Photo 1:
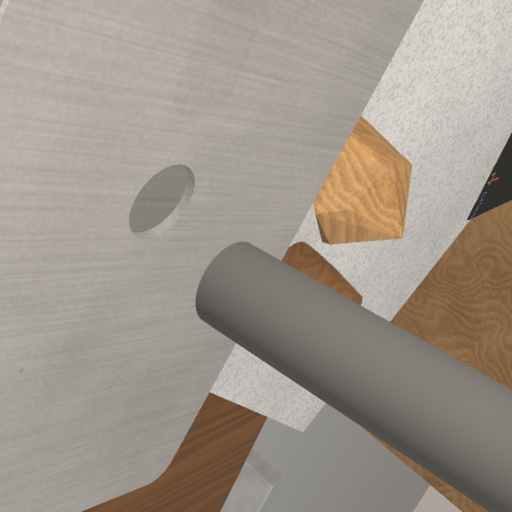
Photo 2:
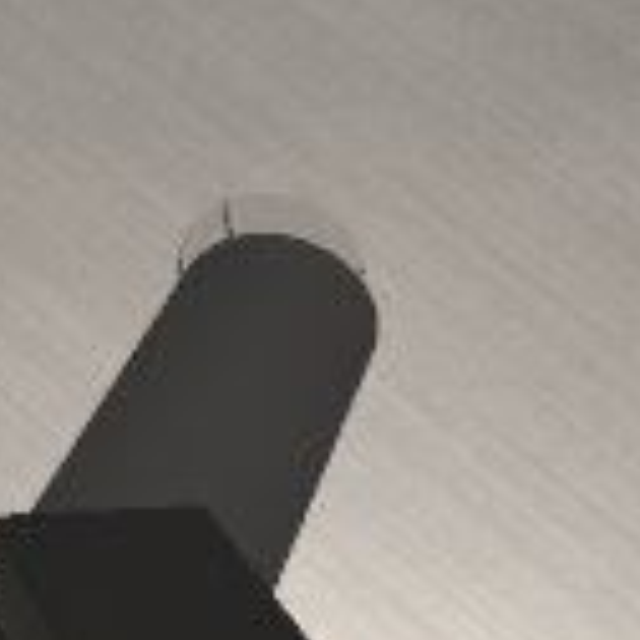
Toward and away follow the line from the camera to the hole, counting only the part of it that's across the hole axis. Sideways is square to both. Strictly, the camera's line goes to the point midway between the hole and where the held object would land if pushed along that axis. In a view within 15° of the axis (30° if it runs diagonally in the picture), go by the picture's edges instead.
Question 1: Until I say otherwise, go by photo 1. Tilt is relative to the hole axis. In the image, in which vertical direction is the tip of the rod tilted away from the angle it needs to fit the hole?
Down

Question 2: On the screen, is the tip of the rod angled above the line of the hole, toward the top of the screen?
No

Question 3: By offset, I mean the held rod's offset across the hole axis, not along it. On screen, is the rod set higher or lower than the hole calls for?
lower

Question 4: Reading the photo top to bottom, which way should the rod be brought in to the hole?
Toward the top

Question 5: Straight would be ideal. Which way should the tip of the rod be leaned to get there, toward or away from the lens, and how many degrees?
Toward the lens, 6.8°

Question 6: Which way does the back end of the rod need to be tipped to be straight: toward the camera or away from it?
The back end needs to be tipped away from the camera.

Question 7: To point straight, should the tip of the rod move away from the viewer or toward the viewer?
toward
